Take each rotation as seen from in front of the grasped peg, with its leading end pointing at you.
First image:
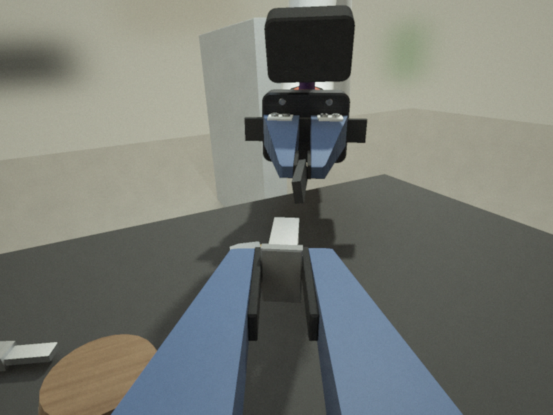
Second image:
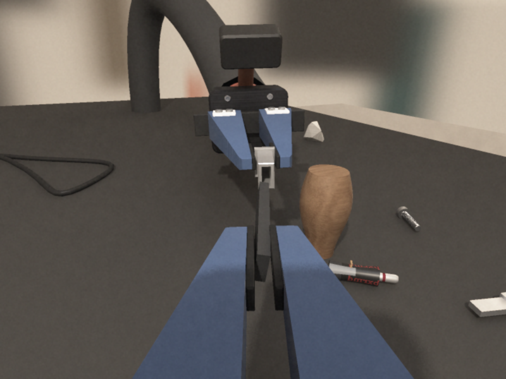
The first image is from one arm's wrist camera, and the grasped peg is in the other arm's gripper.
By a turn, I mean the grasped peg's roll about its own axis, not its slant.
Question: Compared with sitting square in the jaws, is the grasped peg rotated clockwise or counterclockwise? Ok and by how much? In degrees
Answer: counterclockwise, 10°
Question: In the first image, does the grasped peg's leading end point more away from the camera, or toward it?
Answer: toward
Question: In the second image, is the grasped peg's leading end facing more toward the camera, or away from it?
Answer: away
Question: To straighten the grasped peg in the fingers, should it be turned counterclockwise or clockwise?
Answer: clockwise
